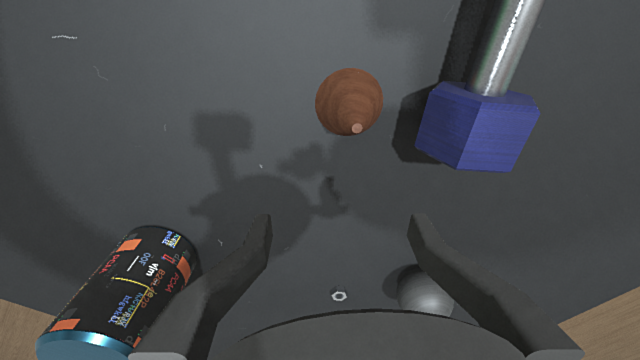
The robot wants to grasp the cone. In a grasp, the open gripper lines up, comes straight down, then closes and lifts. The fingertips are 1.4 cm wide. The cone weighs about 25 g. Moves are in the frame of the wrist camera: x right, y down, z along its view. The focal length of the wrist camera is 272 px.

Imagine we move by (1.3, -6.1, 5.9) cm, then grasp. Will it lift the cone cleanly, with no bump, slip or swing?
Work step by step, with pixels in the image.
Open fingertips: (307, 118) and (399, 118)
Their height above the table: 3.3 cm
Way in: clear.
The fingers overlap it by 1.8 cm from their tips.
Width at the pads: 2.1 cm
Once gripped, the pads press on it about 25° from head-on.
Weight: about 25 g
Center of mass: (350, 109), 0.0 cm horizontally from the middle of where it's gripped
The pads can hold that.
Answer: Yes
